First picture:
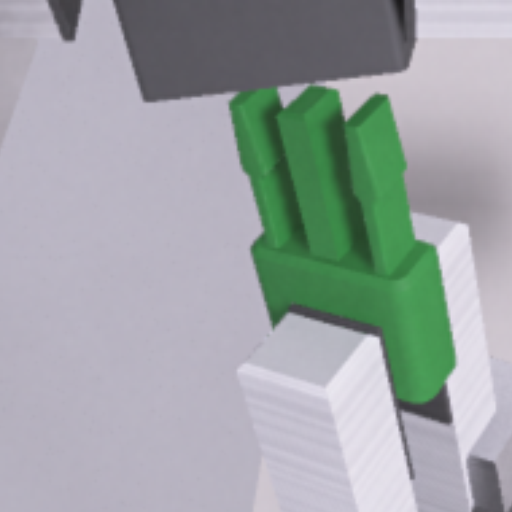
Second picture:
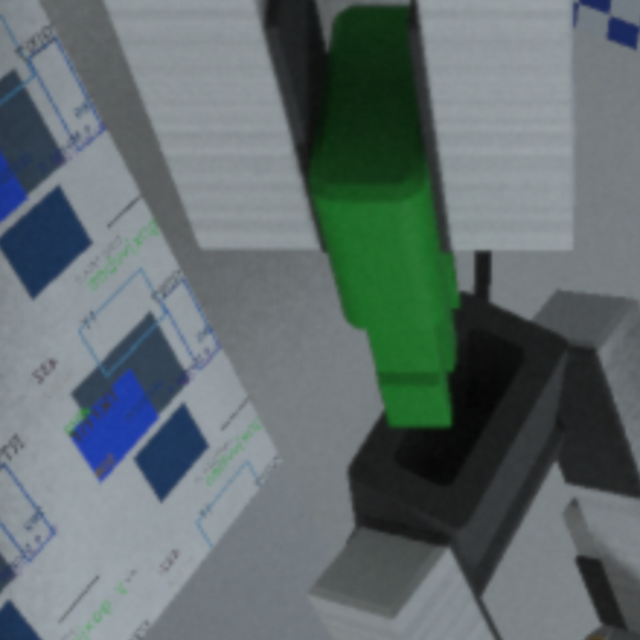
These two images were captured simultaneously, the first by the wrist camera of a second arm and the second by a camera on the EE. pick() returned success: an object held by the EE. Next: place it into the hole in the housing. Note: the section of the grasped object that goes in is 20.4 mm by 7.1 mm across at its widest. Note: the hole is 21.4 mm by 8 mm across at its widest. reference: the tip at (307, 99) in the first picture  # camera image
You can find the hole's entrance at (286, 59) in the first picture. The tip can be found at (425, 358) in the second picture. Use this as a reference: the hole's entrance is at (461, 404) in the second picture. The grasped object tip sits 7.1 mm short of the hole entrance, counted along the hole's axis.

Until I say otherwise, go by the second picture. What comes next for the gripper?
Tilt the object's rear end 5.6° right and 5.4° to the near side, pivoting on its tip. Twist it 24.7° clockwise, as seen from its rear end. Shift the object 4 mm right and 2 mm to the near side. Then slide it straight in.

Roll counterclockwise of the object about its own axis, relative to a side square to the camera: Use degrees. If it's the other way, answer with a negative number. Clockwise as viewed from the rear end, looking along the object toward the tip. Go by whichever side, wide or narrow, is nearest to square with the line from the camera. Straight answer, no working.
-12.5
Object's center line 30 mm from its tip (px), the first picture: (352, 295)
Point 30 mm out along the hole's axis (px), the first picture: (340, 287)
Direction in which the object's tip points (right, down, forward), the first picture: [-0.14, -0.81, -0.57]
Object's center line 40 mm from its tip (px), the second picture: (378, 108)
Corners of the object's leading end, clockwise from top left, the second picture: (400, 295), (459, 295), (450, 425), (388, 425)
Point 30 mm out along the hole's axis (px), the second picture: (465, 267)
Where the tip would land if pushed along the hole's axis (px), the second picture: (425, 387)
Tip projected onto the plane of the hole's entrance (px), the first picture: (293, 42)
